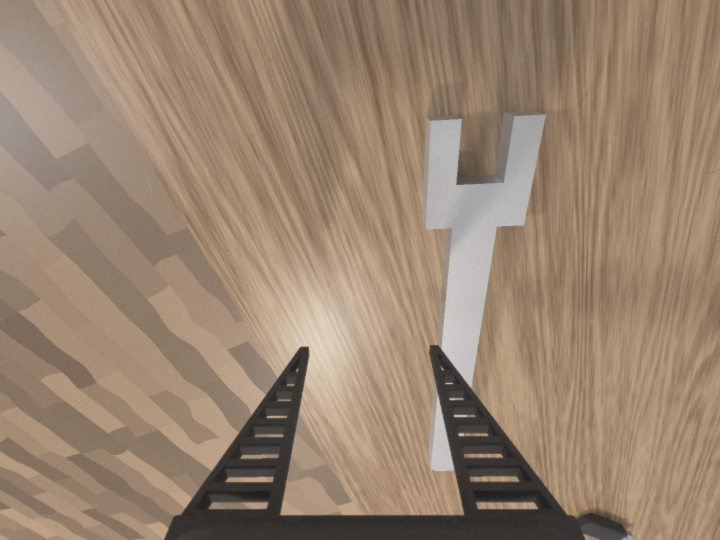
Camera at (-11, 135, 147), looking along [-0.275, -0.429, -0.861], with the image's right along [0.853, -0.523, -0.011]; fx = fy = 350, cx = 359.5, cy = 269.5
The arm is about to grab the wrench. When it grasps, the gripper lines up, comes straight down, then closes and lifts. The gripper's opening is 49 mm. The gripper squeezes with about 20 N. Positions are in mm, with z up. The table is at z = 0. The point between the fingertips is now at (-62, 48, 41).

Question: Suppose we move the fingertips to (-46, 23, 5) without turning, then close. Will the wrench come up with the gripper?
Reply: No.

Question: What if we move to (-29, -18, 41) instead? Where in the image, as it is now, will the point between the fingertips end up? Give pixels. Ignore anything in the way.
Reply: (501, 413)

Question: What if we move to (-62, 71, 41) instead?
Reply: (337, 310)

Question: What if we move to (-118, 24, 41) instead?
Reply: (294, 425)

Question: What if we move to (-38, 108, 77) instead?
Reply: (324, 249)

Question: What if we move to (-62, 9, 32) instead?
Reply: (409, 387)

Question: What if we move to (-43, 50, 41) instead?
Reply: (407, 327)

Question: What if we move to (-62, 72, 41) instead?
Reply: (336, 308)

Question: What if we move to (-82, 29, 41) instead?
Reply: (351, 392)
